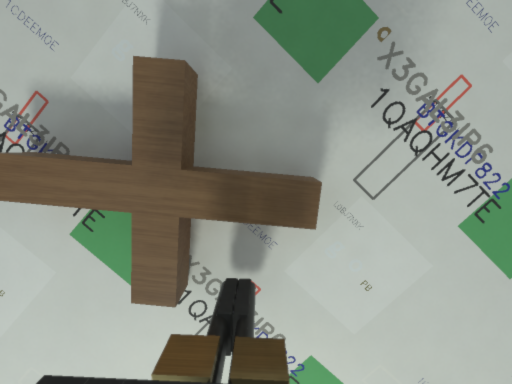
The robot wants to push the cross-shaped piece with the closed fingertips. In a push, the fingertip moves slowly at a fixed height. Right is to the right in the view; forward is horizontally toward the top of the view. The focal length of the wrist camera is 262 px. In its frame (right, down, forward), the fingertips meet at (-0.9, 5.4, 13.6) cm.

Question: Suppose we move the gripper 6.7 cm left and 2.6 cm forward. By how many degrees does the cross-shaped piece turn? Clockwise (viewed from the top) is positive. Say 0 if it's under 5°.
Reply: 36
